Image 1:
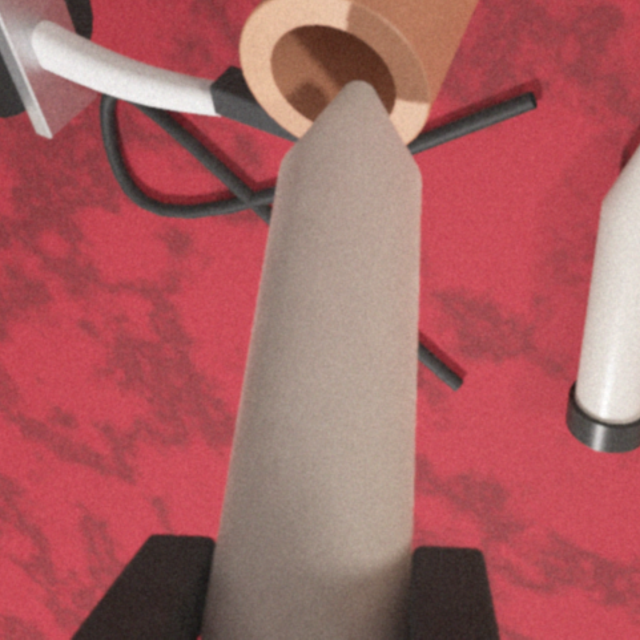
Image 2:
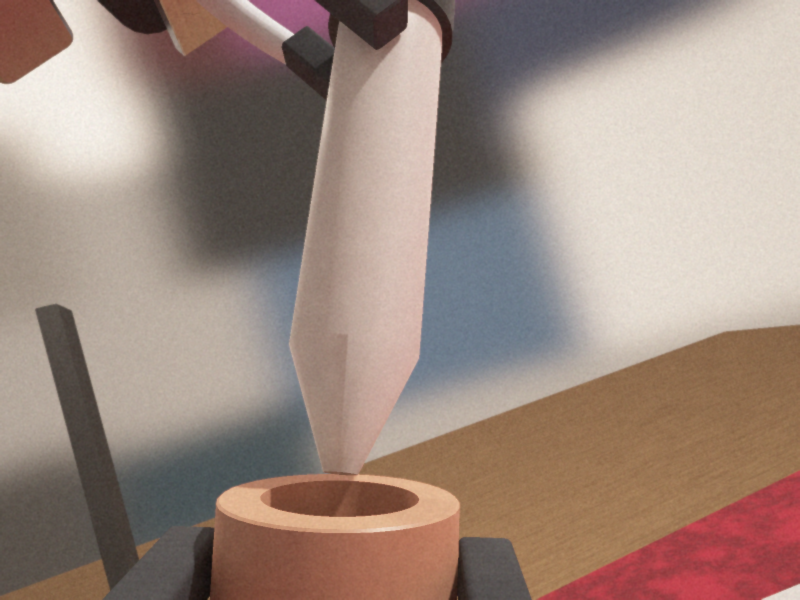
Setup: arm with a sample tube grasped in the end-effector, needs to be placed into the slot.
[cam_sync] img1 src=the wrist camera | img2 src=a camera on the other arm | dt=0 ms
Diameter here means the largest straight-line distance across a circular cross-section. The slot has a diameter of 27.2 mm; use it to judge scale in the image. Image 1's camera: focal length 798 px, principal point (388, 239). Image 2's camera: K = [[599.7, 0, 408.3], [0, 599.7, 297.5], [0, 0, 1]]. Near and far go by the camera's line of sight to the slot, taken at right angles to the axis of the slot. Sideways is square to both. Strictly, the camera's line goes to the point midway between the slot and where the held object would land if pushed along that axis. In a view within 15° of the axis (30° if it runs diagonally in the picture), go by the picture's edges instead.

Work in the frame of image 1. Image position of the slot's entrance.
(332, 81)
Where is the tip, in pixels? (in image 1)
(358, 93)
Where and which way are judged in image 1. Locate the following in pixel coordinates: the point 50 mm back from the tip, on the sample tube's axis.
(338, 307)
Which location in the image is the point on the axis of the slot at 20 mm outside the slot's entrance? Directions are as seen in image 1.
(295, 147)
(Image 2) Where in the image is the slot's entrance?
(340, 496)
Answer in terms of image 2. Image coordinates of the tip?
(340, 473)
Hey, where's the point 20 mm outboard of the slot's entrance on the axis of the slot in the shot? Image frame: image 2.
(346, 379)
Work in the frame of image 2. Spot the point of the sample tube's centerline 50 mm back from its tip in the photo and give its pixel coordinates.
(368, 232)
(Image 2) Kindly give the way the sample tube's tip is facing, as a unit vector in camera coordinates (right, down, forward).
[-0.08, 0.93, -0.36]
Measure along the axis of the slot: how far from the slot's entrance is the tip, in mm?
2.6 mm
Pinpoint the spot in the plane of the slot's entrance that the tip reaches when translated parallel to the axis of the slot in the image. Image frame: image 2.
(339, 488)
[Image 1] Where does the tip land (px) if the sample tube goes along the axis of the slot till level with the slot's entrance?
(363, 85)
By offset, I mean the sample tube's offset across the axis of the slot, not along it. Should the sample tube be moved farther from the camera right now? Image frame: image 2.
No
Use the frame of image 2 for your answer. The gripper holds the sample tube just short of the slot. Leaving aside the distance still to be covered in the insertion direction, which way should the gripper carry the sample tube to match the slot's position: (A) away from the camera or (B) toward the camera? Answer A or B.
B
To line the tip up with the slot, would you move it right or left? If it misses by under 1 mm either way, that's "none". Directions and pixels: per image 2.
none
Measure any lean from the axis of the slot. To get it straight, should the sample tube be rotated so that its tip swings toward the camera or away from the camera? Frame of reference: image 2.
Away from the camera
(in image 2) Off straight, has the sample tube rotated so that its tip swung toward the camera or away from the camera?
Toward the camera
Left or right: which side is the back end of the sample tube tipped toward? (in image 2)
Right
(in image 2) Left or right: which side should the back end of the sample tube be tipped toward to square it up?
Left
